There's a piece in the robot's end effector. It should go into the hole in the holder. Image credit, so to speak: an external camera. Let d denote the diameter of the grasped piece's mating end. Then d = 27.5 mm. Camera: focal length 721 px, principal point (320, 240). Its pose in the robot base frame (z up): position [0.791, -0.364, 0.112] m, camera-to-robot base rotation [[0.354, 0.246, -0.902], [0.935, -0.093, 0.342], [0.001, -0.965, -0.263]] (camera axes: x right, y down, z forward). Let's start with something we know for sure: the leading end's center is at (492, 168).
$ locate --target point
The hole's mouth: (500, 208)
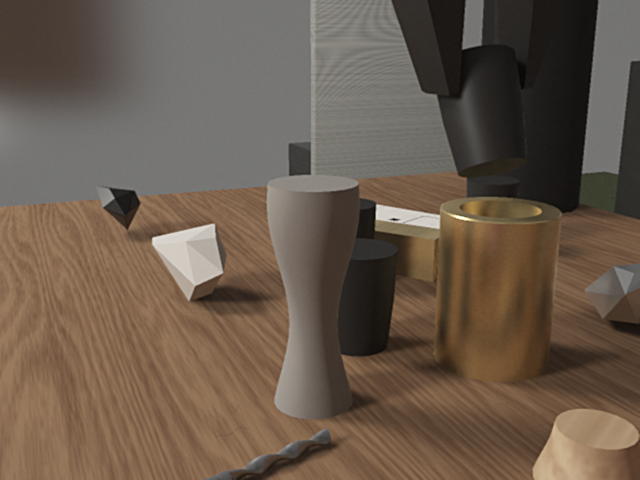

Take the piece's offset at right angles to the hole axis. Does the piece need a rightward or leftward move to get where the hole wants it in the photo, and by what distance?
Rightward, 3.5 mm
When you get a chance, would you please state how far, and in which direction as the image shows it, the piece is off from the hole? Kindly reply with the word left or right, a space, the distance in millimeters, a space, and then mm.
left 3.5 mm
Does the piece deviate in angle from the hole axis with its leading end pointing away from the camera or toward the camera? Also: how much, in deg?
toward, 21.6°
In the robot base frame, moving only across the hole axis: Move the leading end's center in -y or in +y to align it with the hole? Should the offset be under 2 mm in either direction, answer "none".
+y
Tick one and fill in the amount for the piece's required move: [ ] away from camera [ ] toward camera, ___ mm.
Away from camera, 3.5 mm
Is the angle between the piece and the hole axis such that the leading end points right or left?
right
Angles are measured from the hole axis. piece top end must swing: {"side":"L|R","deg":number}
{"side":"R","deg":13.6}
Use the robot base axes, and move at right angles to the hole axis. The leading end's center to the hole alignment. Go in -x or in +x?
-x
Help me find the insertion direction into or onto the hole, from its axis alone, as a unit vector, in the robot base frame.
[0.00, 0.00, -1.00]
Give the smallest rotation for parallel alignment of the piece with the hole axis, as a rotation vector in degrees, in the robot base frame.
[1, 25, 0]
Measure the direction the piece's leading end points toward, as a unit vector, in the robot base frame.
[0.43, -0.01, -0.90]
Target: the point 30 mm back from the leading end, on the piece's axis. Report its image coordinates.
(477, 85)
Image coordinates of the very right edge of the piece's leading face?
(527, 161)
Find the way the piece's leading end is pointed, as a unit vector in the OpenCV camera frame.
[0.14, 0.98, -0.15]
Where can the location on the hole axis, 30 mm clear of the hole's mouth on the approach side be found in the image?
(505, 122)
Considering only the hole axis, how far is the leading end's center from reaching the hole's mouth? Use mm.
14.7 mm
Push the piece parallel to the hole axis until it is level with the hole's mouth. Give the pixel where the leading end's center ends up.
(489, 210)
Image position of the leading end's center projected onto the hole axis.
(502, 167)
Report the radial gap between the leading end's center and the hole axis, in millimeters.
4.9 mm
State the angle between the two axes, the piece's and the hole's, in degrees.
25.4°
